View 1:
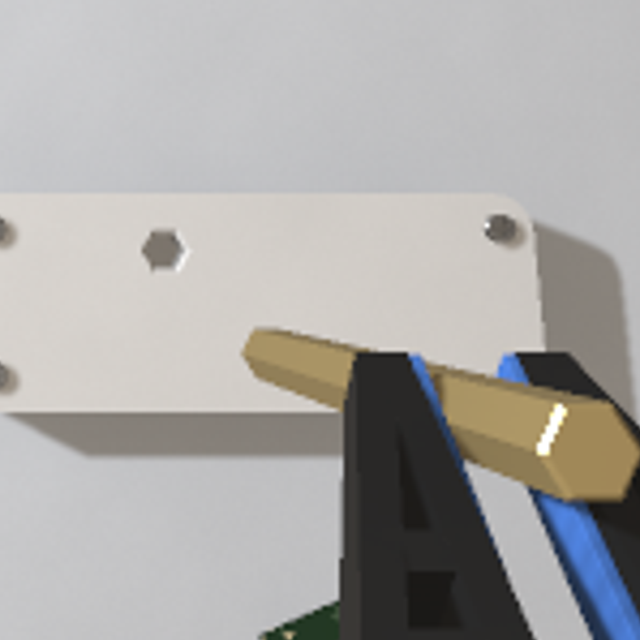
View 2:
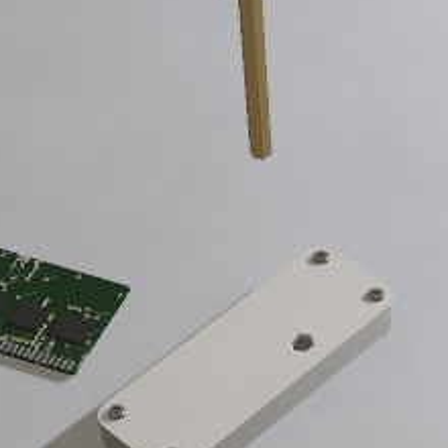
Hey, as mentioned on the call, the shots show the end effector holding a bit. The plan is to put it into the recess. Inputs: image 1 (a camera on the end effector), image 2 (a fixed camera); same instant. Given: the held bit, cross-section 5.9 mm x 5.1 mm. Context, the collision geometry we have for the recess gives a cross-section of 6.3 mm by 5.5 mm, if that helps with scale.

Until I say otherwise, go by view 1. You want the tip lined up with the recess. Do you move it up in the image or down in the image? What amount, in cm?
Up, 1.1 cm

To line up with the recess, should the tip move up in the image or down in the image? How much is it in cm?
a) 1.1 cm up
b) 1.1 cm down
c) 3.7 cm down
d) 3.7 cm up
a

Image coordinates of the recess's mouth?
[166, 250]

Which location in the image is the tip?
[267, 353]

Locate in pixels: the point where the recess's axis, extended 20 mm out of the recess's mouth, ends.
[188, 250]

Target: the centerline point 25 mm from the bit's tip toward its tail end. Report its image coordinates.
[330, 372]

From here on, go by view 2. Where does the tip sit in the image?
[260, 153]

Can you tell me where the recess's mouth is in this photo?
[301, 342]

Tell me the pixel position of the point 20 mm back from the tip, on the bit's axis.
[256, 93]

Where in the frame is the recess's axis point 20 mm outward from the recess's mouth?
[298, 294]

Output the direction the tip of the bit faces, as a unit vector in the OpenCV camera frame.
[-0.02, 0.63, 0.78]

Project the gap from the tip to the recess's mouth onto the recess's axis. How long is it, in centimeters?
6.6 cm

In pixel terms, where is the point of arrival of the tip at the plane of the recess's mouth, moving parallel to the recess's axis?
[272, 323]

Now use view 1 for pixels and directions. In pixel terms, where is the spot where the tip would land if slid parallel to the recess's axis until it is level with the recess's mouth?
[170, 323]
